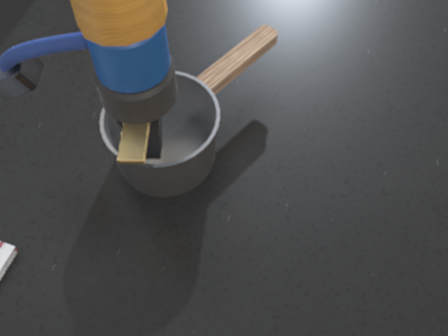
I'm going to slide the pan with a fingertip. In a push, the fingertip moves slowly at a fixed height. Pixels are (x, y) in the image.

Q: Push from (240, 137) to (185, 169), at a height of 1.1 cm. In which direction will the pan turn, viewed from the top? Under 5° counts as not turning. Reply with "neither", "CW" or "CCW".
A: CW
